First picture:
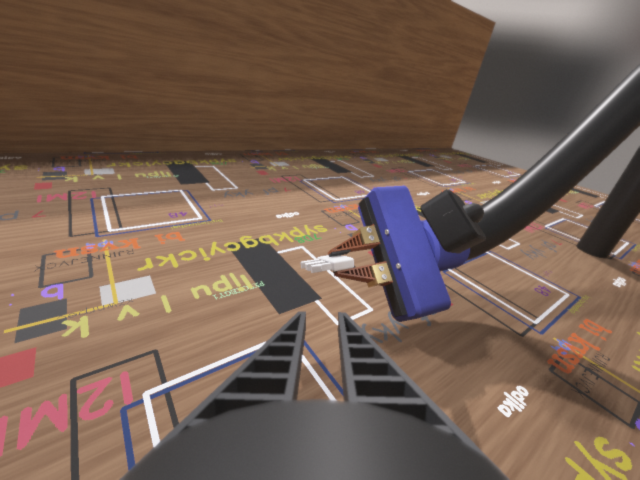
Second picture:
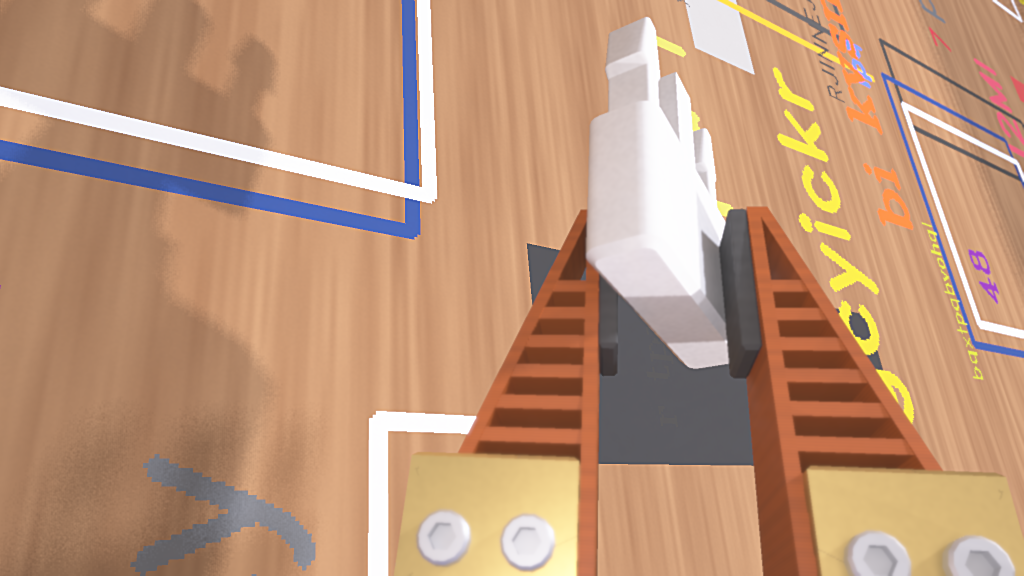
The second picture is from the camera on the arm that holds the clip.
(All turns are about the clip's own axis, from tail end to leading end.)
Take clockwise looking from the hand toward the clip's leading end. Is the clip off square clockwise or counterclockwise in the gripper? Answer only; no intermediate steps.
Counterclockwise
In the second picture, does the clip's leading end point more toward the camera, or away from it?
Away
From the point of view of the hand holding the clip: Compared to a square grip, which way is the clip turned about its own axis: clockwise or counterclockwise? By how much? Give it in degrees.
Counterclockwise, 25°
